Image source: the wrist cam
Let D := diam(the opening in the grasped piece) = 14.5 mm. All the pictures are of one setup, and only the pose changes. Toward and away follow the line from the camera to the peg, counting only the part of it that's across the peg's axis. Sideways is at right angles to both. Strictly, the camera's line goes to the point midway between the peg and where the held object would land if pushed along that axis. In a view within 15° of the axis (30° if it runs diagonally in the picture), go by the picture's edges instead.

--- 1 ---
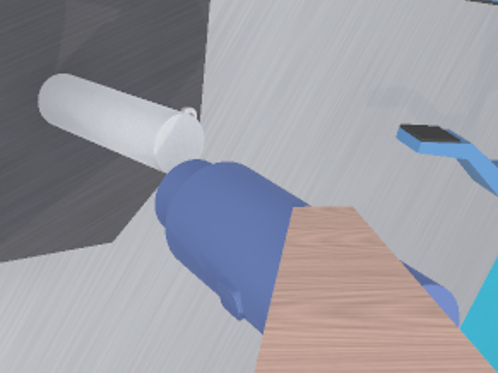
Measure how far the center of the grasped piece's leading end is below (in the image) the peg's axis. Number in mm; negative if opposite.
9.8
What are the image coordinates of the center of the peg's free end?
x=179, y=145
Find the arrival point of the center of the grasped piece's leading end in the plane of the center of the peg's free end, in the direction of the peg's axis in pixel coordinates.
x=182, y=193
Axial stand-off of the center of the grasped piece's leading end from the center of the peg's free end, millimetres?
2.8 mm

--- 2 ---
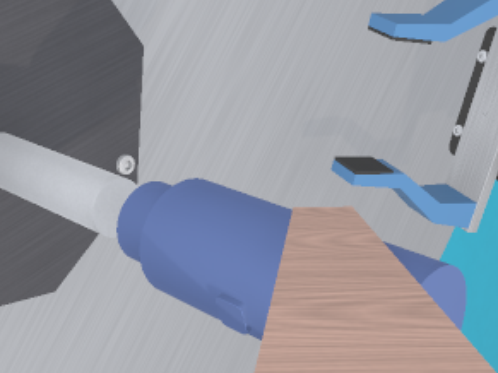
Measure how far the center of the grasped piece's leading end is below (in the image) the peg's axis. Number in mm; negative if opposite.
0.0
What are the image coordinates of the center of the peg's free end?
x=118, y=208
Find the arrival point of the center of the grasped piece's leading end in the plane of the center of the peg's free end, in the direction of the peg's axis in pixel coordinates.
x=118, y=208
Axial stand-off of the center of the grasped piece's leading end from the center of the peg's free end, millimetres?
10.6 mm

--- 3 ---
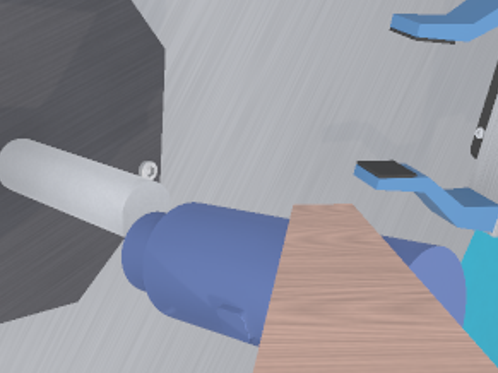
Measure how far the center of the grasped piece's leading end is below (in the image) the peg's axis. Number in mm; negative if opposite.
7.6
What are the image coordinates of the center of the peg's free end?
x=147, y=212
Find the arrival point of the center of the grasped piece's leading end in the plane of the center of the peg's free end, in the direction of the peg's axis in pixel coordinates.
x=148, y=249
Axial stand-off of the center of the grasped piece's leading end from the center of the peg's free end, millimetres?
1.7 mm

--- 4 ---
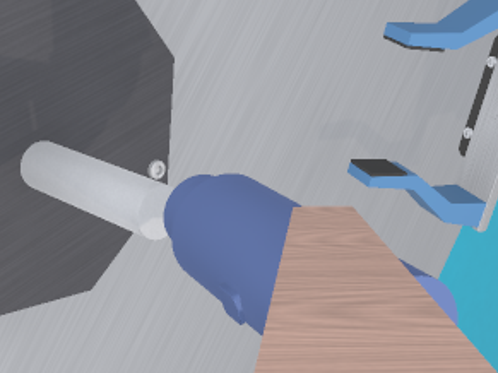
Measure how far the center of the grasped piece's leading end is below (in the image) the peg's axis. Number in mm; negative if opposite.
-3.5
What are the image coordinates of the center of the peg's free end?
x=160, y=212
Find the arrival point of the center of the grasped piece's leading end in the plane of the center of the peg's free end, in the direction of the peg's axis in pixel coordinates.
x=158, y=196
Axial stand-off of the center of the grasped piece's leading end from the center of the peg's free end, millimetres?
14.2 mm

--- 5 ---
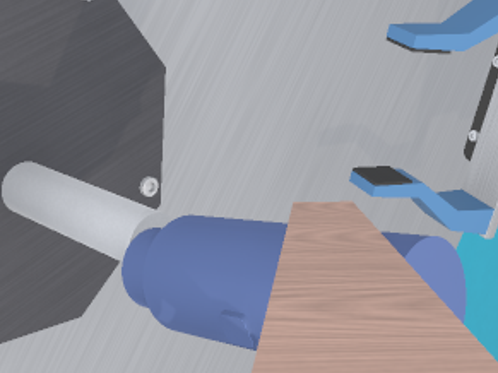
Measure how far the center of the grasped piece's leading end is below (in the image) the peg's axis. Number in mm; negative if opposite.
5.2
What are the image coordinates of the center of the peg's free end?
x=153, y=242
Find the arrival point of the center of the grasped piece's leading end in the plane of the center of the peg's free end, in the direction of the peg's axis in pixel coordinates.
x=147, y=264
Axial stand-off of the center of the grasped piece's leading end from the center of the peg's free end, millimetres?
2.0 mm

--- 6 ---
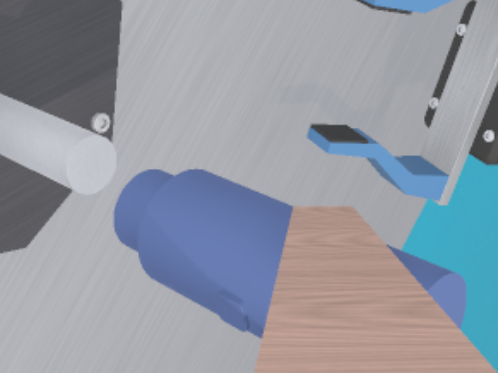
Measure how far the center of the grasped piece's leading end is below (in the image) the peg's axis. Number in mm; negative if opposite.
3.8
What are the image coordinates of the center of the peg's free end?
x=92, y=165
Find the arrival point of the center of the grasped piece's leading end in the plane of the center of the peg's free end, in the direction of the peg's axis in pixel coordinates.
x=91, y=183
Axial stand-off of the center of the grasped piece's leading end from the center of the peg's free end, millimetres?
18.4 mm

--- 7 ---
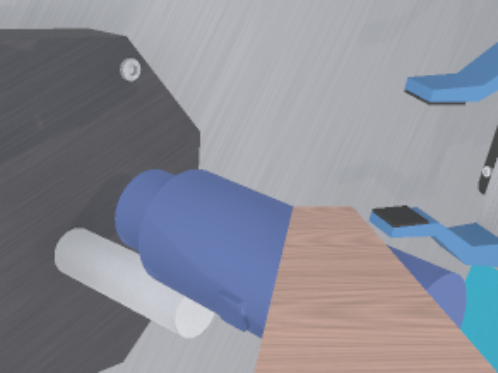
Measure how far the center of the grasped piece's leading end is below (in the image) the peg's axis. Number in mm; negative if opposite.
-16.9
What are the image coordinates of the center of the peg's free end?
x=196, y=311
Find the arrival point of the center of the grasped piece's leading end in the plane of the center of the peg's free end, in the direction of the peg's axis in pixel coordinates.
x=145, y=208
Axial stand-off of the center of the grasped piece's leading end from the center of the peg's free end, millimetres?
0.7 mm

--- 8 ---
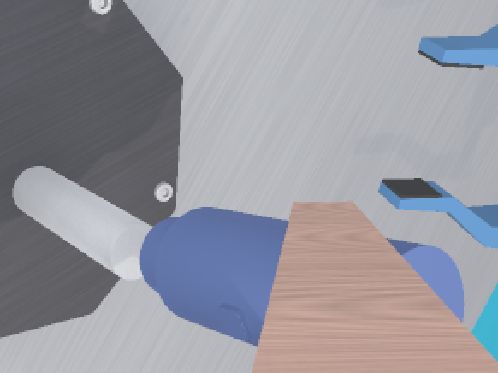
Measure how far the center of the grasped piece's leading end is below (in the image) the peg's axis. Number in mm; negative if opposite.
-3.6
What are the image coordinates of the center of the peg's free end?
x=136, y=252
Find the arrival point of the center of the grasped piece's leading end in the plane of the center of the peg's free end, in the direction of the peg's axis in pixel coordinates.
x=151, y=243
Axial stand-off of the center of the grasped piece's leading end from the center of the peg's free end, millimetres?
8.9 mm
